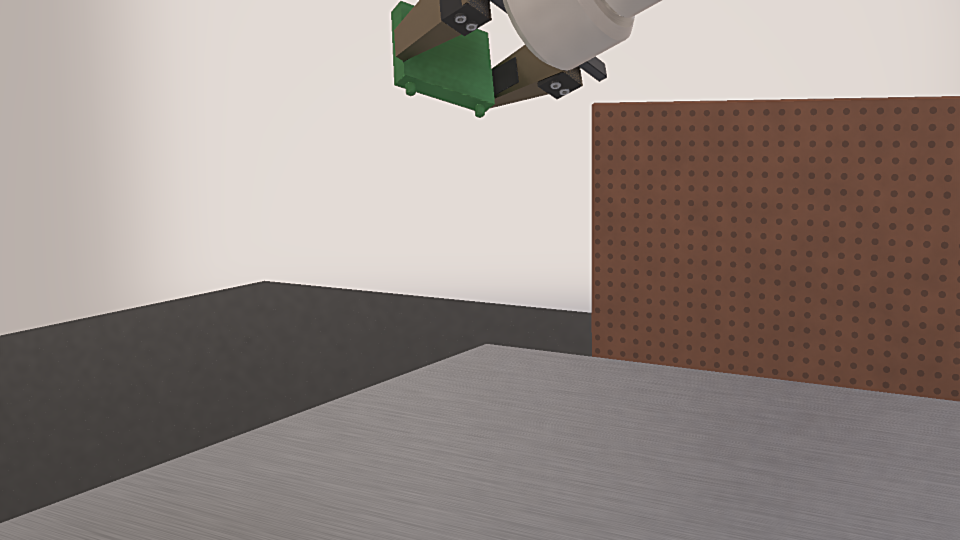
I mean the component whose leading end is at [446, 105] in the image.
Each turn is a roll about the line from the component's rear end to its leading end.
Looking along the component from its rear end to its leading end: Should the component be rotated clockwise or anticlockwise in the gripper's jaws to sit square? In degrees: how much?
anticlockwise, 17°

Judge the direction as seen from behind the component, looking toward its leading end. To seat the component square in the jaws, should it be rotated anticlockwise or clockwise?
anticlockwise

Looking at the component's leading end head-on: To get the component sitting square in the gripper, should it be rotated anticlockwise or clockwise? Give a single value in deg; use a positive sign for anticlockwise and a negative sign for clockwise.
-17
